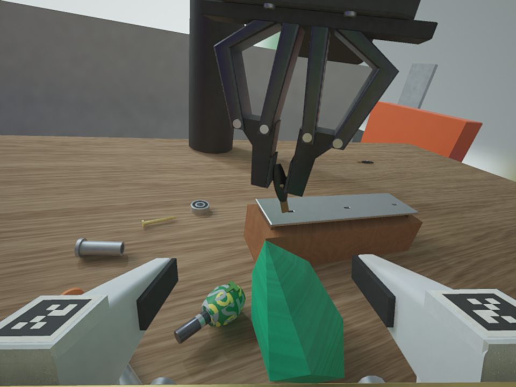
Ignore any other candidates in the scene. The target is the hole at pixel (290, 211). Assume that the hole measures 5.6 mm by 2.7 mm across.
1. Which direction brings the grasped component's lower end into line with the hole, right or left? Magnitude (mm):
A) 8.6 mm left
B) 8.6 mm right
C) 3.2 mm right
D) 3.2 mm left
C
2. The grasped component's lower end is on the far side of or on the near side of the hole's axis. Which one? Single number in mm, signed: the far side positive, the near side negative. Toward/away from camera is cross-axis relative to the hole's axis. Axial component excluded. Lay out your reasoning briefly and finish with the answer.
Leading end at (285, 211), hole at (290, 211)
Gap along the axis ≈ 9.7 mm
Pushed straight in, it lands at (282, 224)
Its miss has a component of 14.5 px to the near side
Scale that way ≈ 0.76 px/mm
Offset = 14.5 / 0.76 = 19.1 mm
Final answer: -19.1
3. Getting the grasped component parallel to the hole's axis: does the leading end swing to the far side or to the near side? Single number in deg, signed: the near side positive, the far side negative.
-2
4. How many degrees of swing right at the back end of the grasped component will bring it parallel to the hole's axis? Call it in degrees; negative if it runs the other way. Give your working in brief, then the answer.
Leading end at (285, 211)
30 mm back along its center line: (277, 167)
If it were straight, that would be at (294, 168)
The difference has a component of 17.4 px left
At about 1.71 px/mm, that's 17.4 / 1.71 = 10.2 mm
Its back end leans asin(10.2 / 30) = 20° that way, so its leading end points right
Final answer: 20
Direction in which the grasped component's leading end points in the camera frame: [0.20, 0.91, 0.35]
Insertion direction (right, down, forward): [-0.13, 0.88, 0.46]
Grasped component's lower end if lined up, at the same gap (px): (293, 199)
